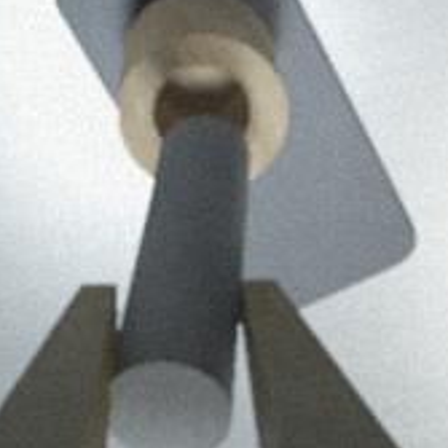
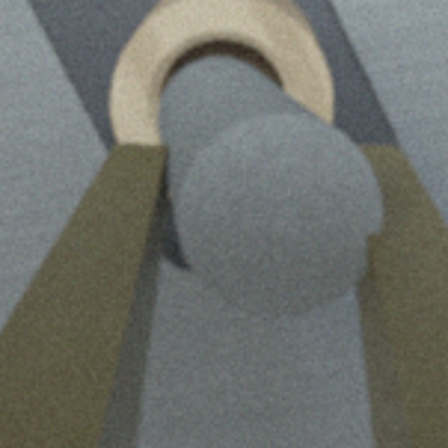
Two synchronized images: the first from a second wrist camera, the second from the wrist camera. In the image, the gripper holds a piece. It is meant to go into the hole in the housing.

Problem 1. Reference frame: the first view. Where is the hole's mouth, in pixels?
(201, 116)

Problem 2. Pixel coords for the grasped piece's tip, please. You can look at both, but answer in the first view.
(204, 156)

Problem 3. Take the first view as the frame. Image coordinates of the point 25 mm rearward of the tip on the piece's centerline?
(193, 232)

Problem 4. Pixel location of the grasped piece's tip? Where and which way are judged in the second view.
(218, 118)

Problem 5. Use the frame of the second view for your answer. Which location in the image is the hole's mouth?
(222, 104)

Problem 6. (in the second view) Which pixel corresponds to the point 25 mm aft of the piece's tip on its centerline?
(234, 143)

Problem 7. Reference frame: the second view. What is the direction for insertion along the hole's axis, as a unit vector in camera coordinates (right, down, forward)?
[0.00, -0.14, 0.99]

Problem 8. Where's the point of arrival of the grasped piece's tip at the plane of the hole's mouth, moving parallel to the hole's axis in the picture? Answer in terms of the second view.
(221, 96)

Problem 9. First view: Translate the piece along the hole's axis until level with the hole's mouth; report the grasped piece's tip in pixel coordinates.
(202, 122)

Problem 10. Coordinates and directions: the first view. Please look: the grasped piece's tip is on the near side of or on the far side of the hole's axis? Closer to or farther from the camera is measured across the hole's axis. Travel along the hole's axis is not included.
Far side

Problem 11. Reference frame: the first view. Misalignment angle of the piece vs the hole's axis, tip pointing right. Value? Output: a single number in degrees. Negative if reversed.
6

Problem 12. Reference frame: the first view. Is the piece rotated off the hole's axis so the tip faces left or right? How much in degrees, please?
6° right

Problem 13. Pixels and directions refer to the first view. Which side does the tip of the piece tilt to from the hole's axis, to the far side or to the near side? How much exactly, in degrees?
5° to the near side

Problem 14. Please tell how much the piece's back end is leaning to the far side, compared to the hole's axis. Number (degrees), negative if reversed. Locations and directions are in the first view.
5

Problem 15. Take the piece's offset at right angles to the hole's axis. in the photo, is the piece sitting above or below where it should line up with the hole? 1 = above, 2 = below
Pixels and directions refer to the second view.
1
